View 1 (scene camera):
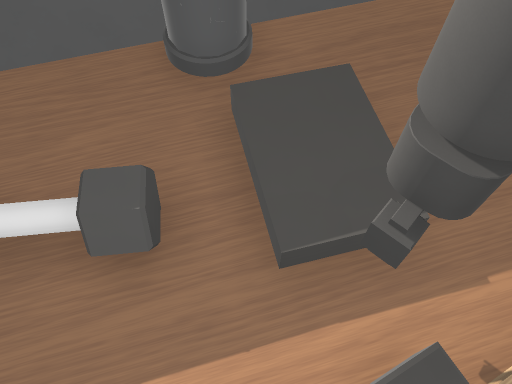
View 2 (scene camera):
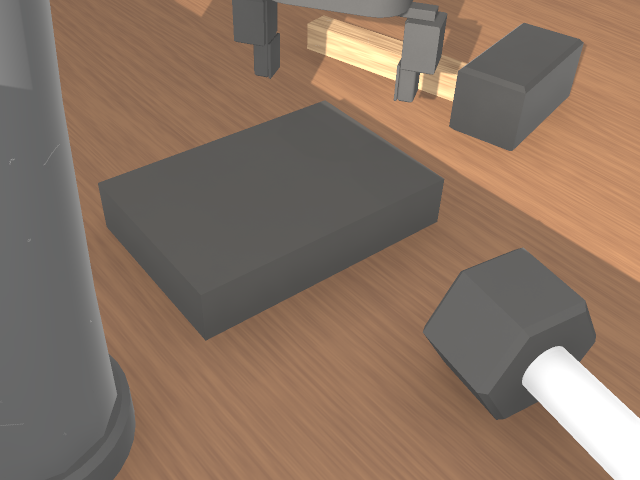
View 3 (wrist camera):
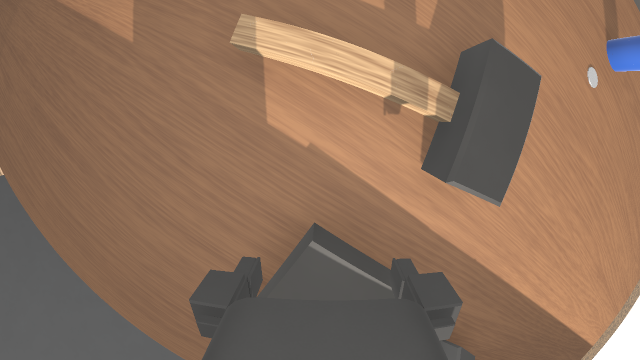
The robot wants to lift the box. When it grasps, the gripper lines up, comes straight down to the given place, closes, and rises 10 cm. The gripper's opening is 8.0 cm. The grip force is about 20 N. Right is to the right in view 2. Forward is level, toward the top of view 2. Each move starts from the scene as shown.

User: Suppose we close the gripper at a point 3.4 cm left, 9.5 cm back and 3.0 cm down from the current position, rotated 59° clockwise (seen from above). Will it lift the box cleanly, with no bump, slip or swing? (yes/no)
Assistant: no

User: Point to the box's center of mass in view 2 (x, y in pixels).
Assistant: [273, 203]

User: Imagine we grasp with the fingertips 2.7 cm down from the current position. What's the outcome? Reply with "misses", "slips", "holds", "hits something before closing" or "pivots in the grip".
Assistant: slips
